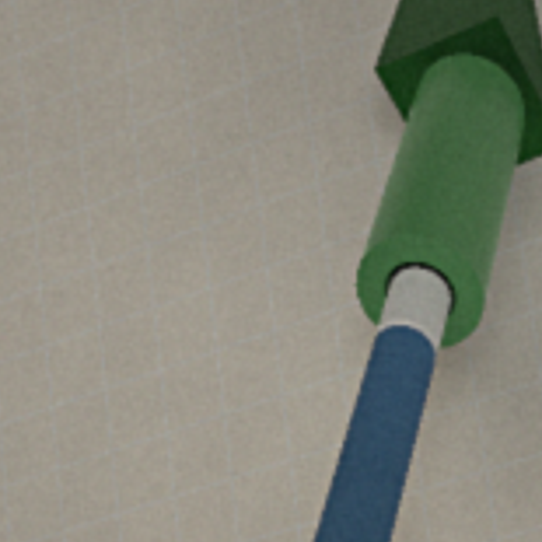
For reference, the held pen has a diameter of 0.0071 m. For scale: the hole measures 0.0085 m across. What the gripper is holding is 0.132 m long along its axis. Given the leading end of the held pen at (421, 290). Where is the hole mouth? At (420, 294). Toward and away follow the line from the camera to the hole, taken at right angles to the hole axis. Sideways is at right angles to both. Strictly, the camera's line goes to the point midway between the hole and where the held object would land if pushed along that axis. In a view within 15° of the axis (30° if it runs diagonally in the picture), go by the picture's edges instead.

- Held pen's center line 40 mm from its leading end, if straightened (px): (364, 498)
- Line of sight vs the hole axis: 32 degrees
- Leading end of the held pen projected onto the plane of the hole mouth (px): (421, 290)

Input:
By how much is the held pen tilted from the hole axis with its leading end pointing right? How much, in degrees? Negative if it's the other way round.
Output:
0
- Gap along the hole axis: 0.0 cm

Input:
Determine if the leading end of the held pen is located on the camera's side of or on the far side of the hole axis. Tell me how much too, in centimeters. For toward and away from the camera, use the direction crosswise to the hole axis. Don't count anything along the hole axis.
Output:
Camera's side, 0.1 cm
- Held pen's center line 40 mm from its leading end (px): (364, 498)
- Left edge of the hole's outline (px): (385, 281)
